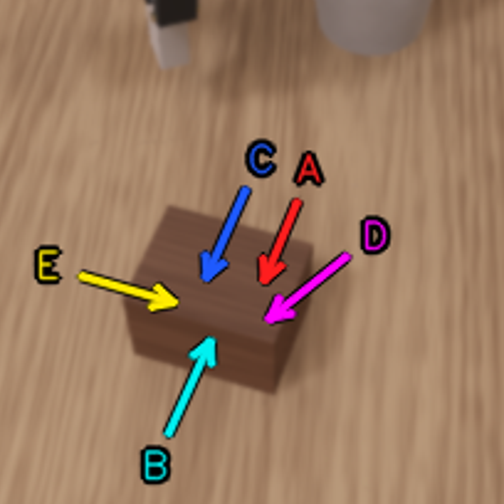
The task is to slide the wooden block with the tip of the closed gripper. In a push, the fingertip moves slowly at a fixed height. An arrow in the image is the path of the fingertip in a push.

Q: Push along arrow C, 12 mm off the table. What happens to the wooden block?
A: It slides, and turns counterclockwise by about 20° (seen from above).

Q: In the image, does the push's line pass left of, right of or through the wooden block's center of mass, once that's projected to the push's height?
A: Left of it

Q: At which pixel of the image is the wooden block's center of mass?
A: (221, 300)

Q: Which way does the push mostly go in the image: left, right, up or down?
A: down

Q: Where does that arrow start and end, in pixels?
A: From (245, 190) to (206, 277)
